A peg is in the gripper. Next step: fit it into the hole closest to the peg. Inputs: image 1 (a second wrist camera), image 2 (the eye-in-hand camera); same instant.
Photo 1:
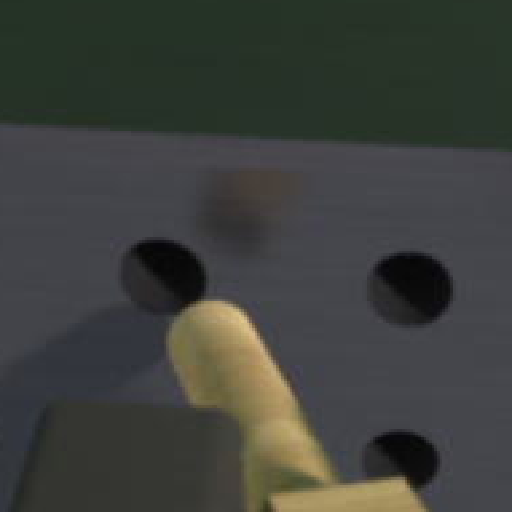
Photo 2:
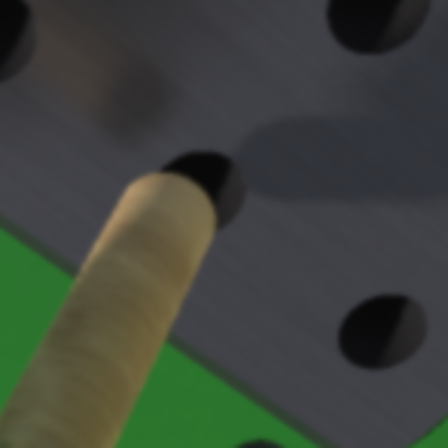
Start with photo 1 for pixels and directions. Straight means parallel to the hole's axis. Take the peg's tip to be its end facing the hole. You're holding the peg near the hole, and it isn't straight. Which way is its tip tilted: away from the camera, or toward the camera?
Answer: away

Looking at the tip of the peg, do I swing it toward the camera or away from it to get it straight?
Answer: Toward

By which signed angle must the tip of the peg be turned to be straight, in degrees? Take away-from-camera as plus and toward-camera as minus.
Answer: -16°

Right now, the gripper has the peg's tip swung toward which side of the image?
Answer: Left

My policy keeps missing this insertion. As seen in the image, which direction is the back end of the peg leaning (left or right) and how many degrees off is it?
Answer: Right, 14 degrees

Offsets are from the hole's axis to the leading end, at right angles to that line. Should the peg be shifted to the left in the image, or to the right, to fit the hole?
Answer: It should be shifted to the left.

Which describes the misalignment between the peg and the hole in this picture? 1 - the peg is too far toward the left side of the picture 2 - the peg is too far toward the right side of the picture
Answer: 2

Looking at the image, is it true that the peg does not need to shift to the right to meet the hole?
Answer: Yes
